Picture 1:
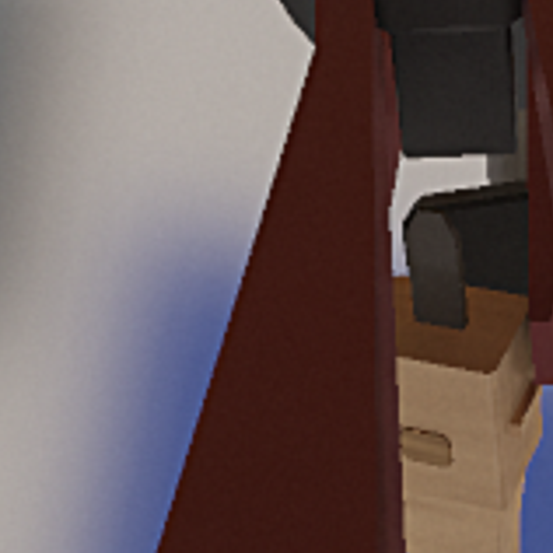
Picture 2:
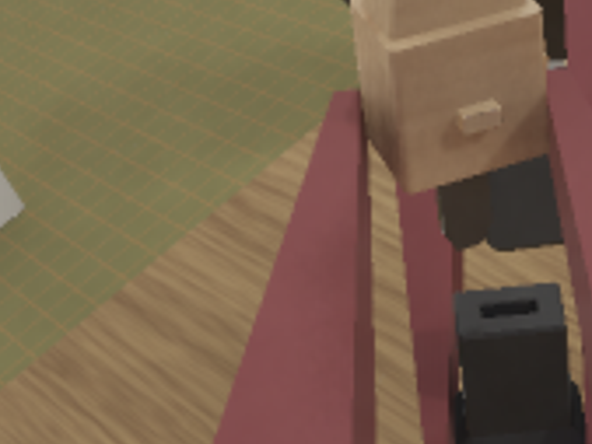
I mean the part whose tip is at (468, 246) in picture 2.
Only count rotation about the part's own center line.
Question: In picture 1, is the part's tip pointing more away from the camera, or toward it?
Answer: Toward
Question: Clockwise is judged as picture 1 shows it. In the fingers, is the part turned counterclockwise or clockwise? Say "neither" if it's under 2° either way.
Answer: Clockwise
